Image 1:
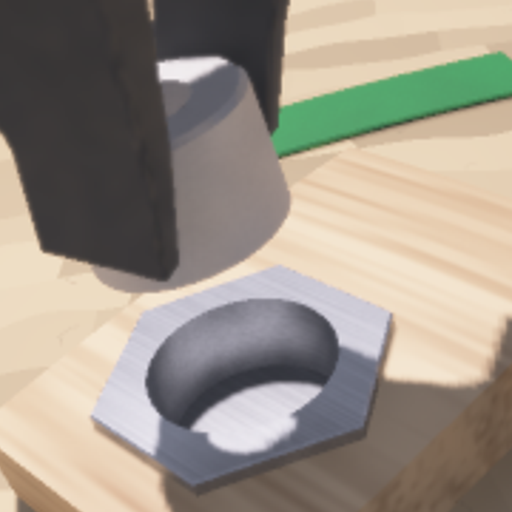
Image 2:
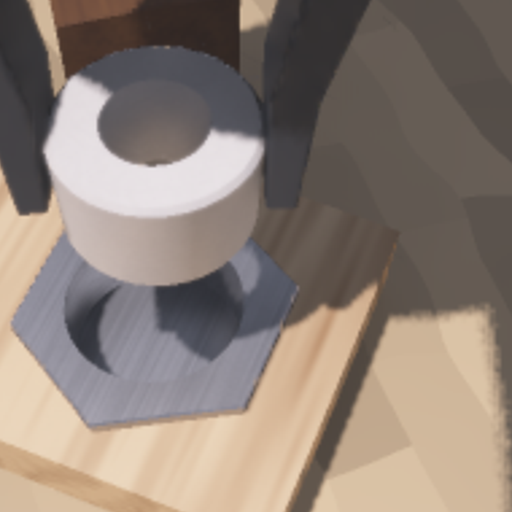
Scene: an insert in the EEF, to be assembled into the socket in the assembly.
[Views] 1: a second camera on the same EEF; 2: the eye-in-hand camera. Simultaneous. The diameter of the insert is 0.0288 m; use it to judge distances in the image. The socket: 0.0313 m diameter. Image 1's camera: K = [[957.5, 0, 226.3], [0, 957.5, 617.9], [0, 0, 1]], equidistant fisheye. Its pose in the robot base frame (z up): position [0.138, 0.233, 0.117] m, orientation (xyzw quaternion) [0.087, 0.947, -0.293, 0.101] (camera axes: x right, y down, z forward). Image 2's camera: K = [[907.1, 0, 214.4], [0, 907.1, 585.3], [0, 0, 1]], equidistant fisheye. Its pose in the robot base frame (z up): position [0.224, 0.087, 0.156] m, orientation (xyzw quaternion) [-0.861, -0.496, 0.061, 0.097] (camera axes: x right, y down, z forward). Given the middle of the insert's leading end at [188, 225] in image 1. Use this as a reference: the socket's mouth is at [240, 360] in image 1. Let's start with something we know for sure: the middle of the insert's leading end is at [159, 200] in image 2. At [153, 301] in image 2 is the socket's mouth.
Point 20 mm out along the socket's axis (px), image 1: [207, 259]
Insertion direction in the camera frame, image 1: [0.24, 0.54, 0.81]
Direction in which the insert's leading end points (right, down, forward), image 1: [0.32, 0.53, 0.79]
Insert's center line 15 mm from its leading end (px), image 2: [155, 139]
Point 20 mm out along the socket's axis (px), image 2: [144, 235]
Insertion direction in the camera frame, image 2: [0.01, 0.23, 0.97]
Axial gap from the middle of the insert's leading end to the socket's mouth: 28.1 mm
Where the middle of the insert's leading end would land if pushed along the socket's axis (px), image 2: [169, 298]
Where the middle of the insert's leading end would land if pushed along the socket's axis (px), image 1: [237, 372]
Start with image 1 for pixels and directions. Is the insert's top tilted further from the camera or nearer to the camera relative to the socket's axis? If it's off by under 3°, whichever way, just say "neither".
neither
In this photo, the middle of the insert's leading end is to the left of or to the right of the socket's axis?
Left
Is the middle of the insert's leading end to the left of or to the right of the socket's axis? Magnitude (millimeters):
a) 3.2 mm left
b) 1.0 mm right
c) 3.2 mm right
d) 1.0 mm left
d
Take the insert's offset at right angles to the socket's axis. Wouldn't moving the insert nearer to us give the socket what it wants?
No
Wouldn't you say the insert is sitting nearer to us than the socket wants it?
Yes
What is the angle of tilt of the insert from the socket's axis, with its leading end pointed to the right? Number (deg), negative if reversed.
5
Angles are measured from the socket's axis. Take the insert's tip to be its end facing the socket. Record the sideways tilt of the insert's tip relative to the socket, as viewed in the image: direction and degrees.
Right, 5°
